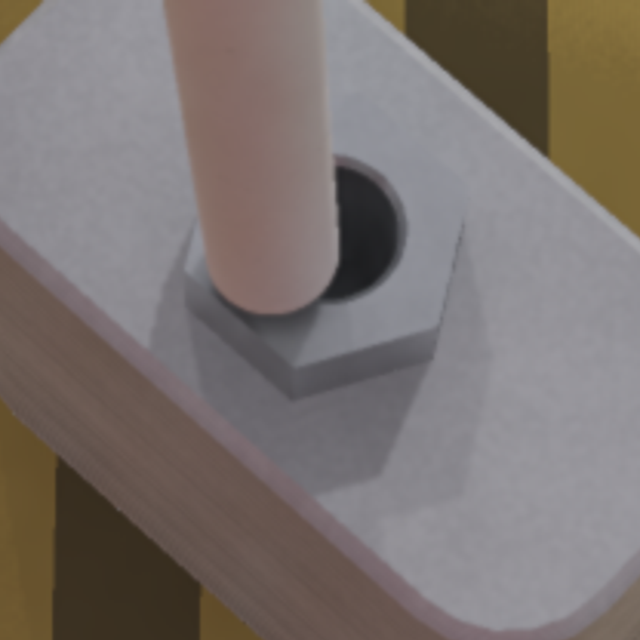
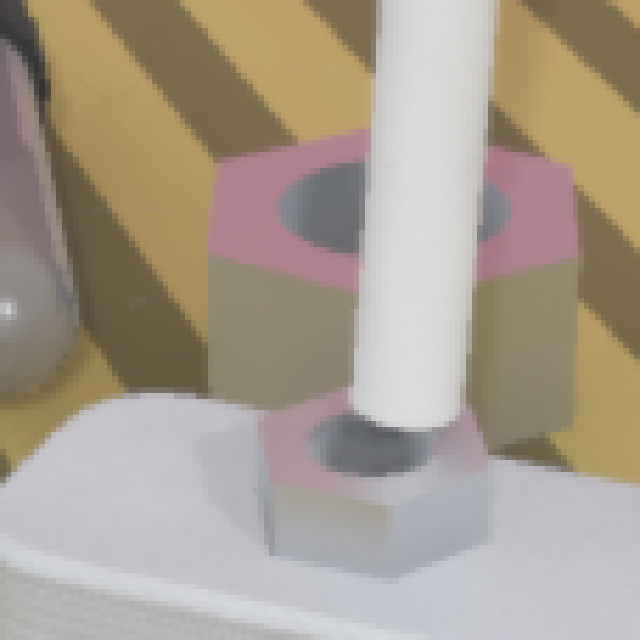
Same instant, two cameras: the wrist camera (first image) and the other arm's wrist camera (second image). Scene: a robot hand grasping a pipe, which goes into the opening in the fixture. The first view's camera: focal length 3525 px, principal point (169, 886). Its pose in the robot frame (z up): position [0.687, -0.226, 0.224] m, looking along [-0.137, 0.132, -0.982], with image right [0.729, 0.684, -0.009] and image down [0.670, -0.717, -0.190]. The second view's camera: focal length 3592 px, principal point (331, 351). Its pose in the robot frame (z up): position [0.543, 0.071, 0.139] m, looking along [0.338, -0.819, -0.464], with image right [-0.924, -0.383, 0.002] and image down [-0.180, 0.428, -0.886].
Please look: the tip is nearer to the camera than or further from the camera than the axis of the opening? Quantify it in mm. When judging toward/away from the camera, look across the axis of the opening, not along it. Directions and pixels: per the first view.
Nearer, 2.5 mm
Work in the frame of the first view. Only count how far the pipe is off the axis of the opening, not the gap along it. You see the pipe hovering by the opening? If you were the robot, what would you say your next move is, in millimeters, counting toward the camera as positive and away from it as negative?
-2.5 mm
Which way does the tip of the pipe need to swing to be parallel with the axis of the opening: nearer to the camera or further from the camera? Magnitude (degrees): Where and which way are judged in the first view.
Nearer, 0.1 degrees
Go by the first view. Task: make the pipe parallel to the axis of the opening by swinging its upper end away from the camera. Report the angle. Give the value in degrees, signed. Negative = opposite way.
0.1
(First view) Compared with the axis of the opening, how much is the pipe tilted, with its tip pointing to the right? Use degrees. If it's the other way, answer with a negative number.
3.6
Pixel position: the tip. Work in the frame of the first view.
(272, 250)
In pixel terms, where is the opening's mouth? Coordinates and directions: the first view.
(327, 228)
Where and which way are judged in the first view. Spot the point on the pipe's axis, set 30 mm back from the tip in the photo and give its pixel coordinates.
(249, 57)
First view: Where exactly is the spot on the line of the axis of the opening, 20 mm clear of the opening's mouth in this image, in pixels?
(339, 105)
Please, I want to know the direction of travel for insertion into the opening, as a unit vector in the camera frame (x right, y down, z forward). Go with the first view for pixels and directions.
[0.01, 0.19, 0.98]
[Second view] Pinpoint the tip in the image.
(406, 402)
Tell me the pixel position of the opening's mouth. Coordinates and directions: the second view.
(372, 443)
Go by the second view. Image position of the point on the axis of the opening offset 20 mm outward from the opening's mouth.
(374, 211)
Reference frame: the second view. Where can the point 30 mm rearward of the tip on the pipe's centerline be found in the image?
(435, 47)
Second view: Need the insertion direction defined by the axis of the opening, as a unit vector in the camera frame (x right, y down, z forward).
[0.00, 0.89, 0.46]
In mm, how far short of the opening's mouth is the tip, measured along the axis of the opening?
1.8 mm
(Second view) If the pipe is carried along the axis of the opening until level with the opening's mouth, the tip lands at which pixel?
(406, 422)
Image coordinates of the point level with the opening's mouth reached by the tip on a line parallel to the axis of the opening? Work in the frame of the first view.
(271, 260)
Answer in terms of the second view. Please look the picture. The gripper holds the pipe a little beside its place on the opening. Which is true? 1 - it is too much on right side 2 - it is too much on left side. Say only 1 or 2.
1
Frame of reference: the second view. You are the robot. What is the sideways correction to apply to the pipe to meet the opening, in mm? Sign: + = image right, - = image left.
-2.6 mm
